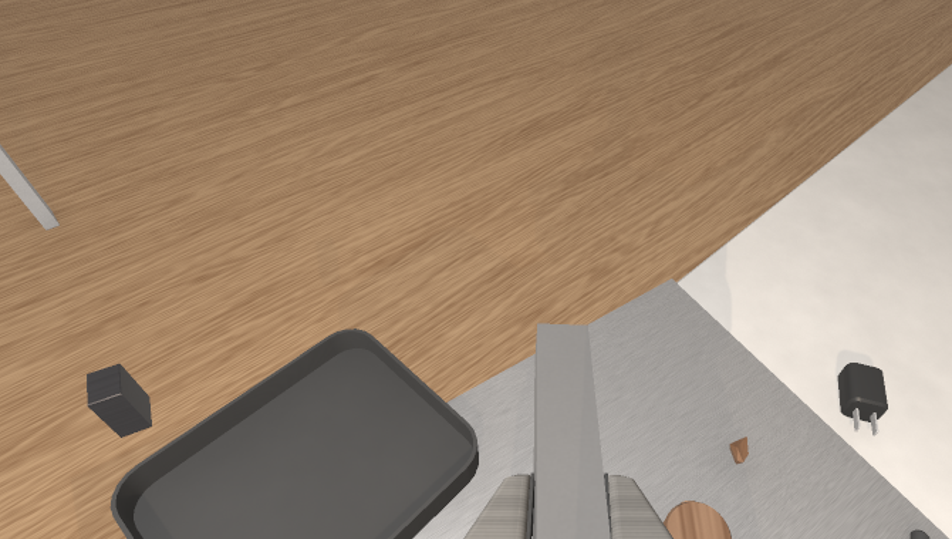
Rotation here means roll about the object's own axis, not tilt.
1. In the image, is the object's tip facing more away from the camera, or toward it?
away

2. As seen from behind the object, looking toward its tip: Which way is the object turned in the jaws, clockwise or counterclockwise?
clockwise

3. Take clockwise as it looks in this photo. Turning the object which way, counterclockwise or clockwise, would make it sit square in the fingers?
counterclockwise
